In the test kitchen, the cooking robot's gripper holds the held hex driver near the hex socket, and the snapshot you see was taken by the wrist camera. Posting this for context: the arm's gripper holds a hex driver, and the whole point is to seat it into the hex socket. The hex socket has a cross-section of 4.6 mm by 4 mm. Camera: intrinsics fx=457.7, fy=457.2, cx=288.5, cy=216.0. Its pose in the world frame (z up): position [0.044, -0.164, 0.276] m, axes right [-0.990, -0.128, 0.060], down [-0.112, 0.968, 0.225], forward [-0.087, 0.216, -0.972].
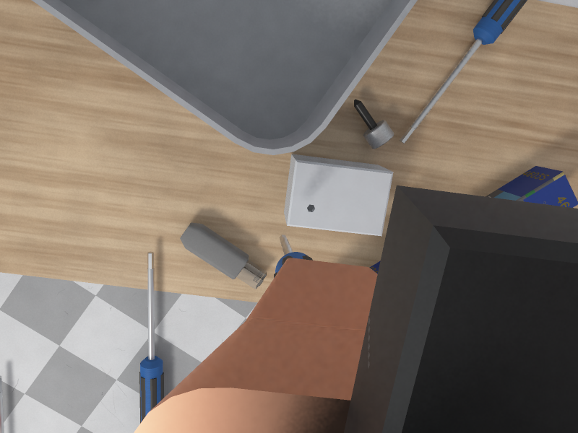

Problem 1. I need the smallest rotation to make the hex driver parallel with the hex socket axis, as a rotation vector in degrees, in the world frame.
[-7, 0, 0]
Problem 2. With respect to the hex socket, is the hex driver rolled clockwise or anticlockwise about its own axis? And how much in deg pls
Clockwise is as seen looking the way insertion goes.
Can't tell exactly from this view: probably between 25 degrees clockwise and 9 degrees anticlockwise. I'd look again from closer, or from another side.
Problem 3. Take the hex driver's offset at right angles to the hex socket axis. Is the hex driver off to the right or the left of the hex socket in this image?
The left
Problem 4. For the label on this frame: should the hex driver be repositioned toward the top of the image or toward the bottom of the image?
Top
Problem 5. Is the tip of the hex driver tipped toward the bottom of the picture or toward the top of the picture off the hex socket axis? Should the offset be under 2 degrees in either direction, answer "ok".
Down
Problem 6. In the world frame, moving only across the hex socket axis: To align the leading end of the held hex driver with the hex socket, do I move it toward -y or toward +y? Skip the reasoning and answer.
-y
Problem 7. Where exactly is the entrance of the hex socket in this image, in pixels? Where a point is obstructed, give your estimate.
[311, 208]
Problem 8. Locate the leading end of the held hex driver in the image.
[283, 238]
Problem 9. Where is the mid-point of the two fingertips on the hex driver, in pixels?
[317, 324]
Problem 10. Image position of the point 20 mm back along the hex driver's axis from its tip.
[285, 244]
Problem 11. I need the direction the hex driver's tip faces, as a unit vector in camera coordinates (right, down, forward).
[-0.07, -0.11, 0.99]
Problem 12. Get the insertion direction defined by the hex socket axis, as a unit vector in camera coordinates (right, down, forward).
[-0.06, -0.23, 0.97]
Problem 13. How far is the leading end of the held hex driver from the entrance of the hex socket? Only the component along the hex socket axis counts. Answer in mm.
Unclear when looking along the axis: about 16 to 42 mm. A side view would settle it.
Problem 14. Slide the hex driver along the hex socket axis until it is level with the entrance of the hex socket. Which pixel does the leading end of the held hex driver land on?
[281, 227]
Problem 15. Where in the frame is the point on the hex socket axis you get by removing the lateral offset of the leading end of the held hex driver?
[315, 216]
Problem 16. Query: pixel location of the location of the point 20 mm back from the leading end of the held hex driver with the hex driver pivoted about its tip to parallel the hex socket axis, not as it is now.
[285, 249]
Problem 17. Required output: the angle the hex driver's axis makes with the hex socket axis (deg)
7 degrees
